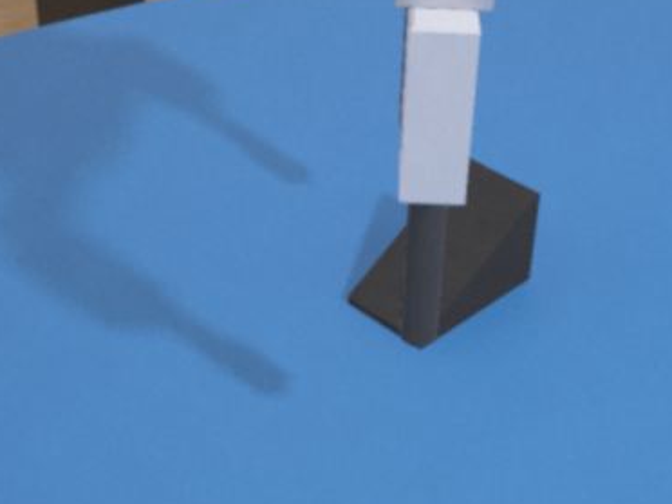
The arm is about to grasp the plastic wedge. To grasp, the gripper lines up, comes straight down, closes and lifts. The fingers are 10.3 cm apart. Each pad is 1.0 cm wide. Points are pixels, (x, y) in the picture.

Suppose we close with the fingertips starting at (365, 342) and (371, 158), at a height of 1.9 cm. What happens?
The fingers miss it, and close on air.
